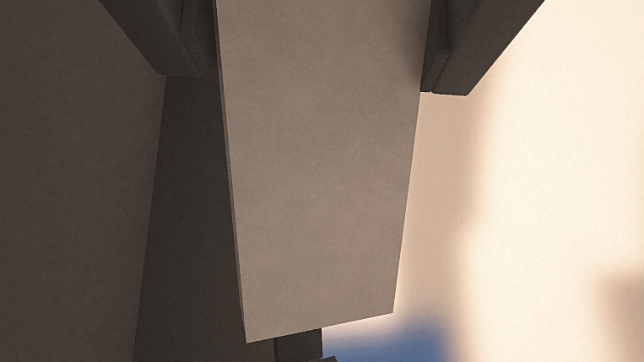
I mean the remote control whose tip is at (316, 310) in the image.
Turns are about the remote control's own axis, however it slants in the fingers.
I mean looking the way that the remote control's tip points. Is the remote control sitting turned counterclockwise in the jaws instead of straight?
Yes
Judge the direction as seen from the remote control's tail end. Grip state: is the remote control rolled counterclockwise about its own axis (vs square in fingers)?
Yes
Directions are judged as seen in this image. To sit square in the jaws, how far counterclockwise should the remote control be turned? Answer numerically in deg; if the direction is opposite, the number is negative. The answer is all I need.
-16
